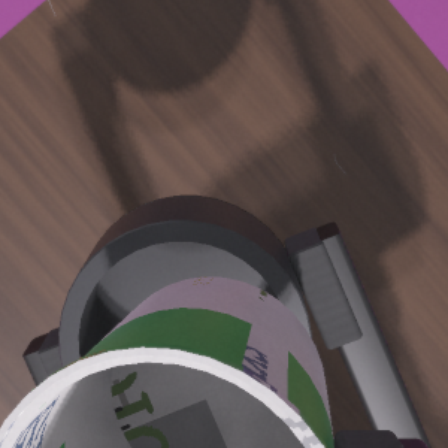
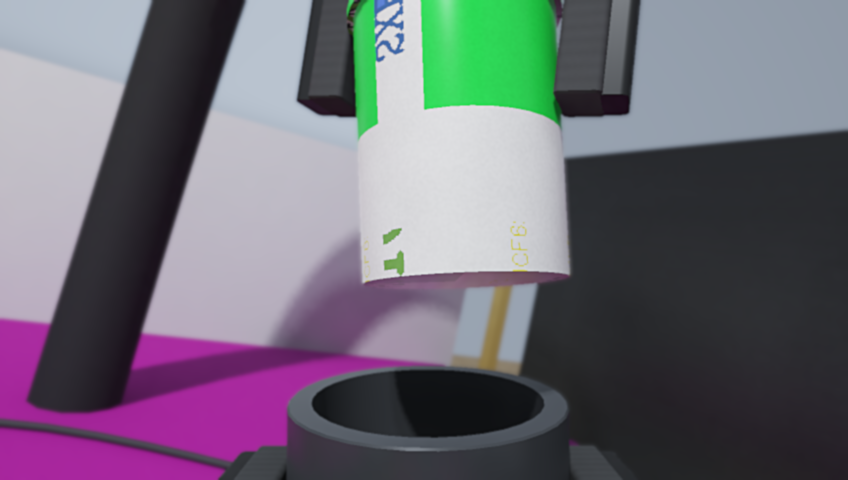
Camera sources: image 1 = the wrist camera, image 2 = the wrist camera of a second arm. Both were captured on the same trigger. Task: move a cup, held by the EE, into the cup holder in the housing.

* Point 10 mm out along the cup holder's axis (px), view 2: (427, 352)
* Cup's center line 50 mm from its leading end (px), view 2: (455, 73)
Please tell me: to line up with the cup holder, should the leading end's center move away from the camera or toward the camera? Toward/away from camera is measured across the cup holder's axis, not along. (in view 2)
Away
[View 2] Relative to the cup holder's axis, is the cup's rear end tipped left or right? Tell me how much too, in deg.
Left, 2 degrees
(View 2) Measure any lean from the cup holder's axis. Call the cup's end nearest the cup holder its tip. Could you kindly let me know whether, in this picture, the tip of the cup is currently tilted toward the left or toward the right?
The tip is tilted toward the right.
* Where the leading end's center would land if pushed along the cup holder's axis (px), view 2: (465, 397)
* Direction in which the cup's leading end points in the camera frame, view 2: [0.03, 0.99, -0.16]
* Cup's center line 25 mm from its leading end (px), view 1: (198, 433)
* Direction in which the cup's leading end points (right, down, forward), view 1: [0.19, 0.04, 0.98]
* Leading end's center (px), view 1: (214, 387)
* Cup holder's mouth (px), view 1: (183, 345)
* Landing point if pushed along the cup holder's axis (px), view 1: (217, 337)
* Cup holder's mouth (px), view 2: (427, 396)
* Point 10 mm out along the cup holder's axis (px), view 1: (180, 363)
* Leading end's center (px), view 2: (464, 281)
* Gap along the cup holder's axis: 26.0 mm
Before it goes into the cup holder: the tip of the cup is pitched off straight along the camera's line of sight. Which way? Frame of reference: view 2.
Toward the lens
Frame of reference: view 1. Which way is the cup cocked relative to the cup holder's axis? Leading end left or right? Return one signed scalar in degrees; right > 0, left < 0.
+6
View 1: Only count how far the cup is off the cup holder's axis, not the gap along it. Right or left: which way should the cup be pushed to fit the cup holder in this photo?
It should be pushed to the left.
